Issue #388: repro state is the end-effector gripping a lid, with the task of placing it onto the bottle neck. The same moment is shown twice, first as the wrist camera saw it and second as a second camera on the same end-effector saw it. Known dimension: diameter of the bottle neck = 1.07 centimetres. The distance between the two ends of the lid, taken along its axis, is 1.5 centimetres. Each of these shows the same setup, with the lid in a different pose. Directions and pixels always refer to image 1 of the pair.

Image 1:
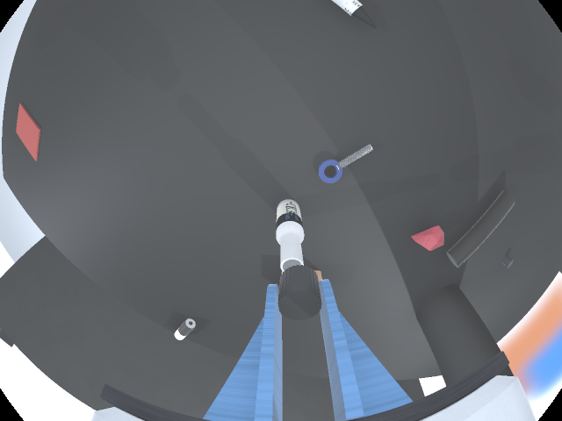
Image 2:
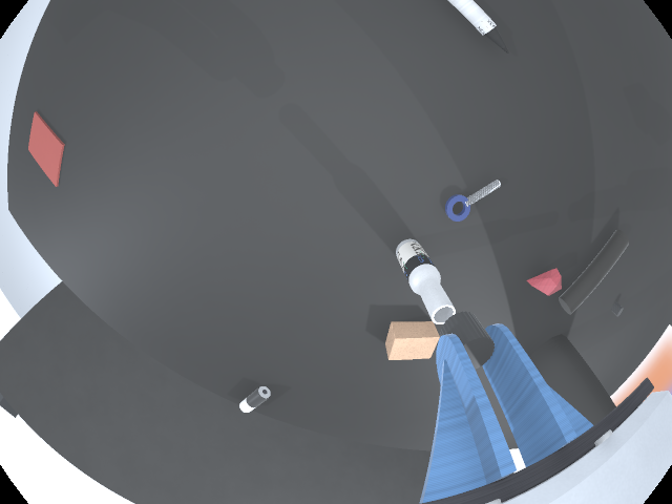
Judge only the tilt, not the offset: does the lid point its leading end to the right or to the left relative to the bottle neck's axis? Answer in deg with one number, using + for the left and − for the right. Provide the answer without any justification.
-2
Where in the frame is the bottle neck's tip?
(292, 266)
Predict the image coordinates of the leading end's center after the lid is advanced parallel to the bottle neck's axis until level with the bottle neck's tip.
(297, 263)

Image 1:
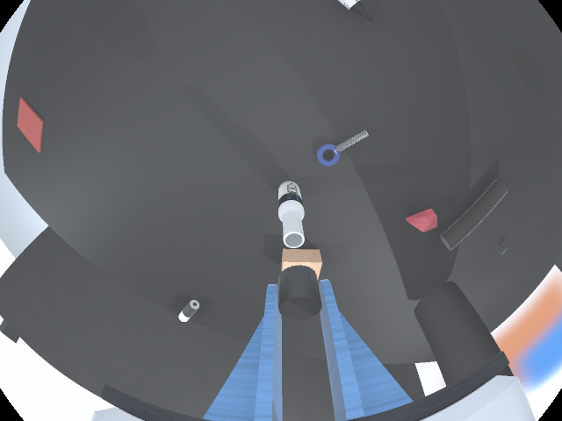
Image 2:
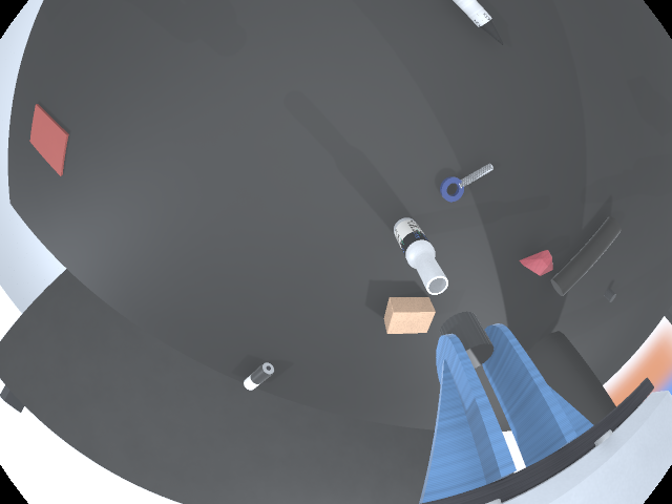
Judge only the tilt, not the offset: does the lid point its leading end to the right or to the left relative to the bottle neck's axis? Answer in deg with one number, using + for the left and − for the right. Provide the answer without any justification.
0
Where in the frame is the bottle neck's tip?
(294, 240)
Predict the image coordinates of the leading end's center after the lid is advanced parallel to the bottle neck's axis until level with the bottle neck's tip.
(294, 240)

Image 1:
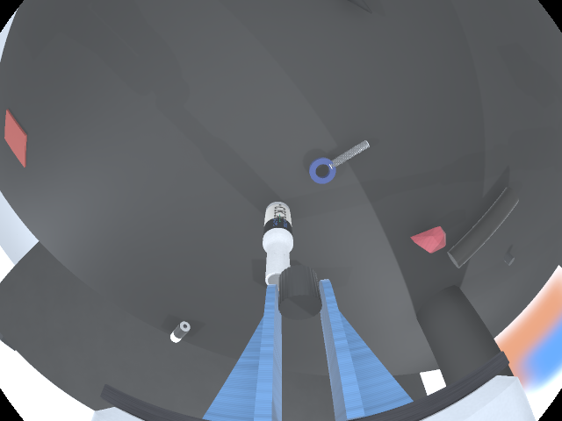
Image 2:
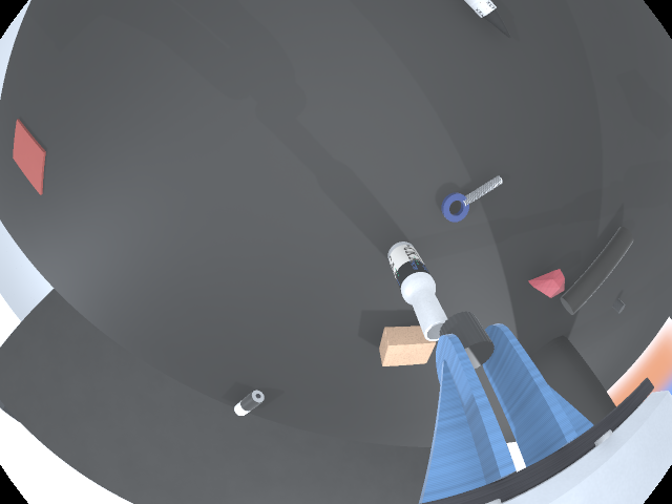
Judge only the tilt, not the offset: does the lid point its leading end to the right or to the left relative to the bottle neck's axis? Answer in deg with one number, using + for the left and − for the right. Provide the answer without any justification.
-1
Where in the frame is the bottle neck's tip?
(278, 281)
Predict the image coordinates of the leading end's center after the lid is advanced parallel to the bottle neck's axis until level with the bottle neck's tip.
(297, 278)
